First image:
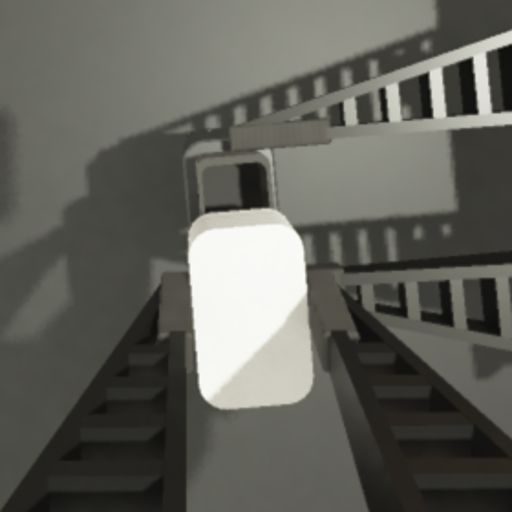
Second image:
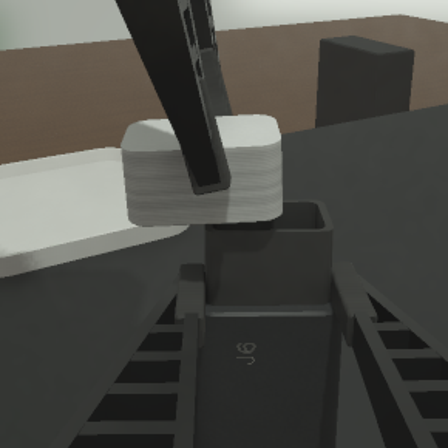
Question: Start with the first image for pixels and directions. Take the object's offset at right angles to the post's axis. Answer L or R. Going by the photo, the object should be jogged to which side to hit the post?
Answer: L

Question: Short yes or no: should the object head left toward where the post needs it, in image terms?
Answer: Yes

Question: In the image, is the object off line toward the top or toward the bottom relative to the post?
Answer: Toward the bottom

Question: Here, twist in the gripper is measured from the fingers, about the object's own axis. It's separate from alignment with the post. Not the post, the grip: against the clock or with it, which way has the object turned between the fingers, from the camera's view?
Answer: against

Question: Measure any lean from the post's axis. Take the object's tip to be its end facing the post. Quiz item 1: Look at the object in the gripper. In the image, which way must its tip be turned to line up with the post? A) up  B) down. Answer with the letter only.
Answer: B
